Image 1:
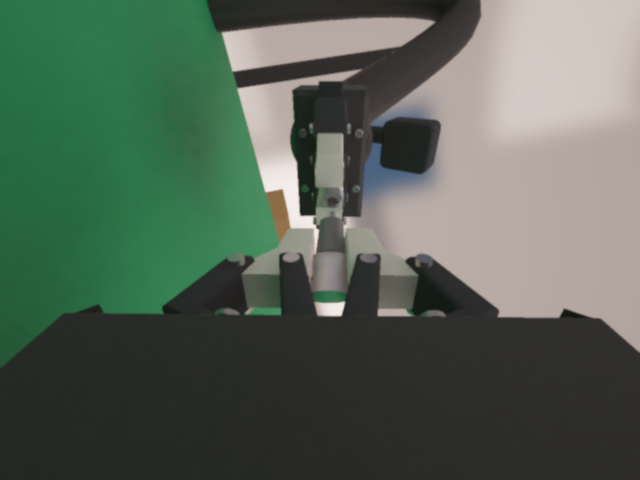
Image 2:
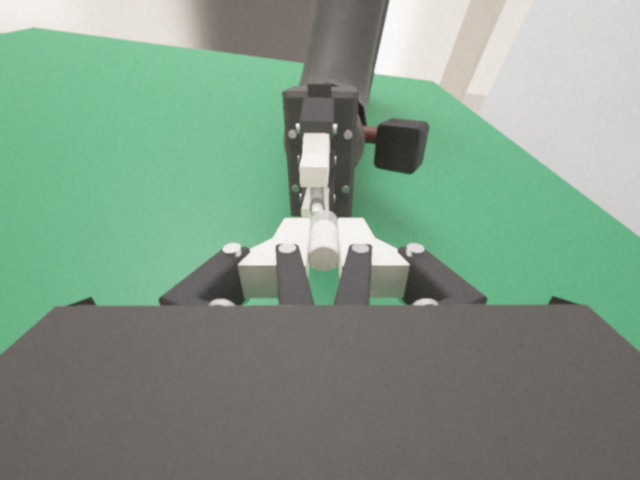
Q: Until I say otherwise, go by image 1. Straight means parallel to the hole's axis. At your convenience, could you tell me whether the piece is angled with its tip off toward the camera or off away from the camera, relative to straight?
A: Toward

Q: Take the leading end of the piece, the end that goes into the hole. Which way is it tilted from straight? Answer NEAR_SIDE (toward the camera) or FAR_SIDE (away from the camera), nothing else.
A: NEAR_SIDE

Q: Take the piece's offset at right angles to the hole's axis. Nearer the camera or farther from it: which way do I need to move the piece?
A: Nearer the camera.
